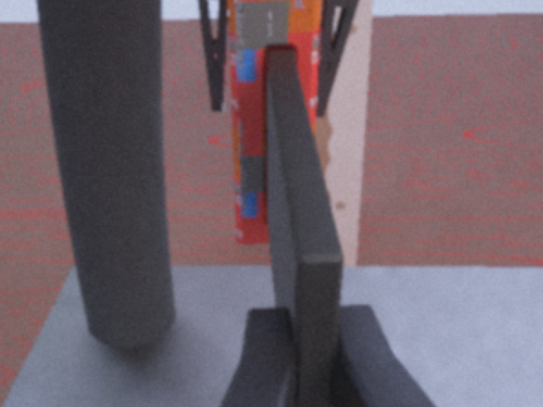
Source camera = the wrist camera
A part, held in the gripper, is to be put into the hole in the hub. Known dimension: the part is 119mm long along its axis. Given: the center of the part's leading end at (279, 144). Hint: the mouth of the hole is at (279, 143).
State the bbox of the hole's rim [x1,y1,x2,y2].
[264, 45, 295, 225]

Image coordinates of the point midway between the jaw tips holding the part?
(308, 340)

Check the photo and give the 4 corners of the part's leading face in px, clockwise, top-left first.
(270, 53), (290, 52), (287, 222), (270, 222)

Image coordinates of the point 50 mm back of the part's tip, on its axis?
(290, 218)

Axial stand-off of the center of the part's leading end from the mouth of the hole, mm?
1 mm

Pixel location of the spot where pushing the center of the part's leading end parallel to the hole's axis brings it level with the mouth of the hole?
(279, 143)

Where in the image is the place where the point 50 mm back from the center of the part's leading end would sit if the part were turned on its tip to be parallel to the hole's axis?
(290, 218)

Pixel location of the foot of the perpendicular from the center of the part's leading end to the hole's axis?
(279, 144)
